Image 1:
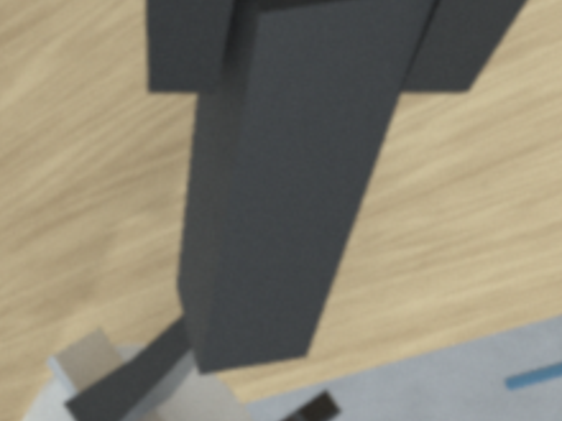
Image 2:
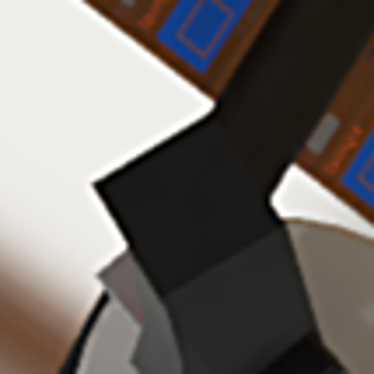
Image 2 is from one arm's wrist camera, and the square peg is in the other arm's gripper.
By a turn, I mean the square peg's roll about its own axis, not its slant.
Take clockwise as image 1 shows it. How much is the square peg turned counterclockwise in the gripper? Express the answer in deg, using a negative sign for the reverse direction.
10
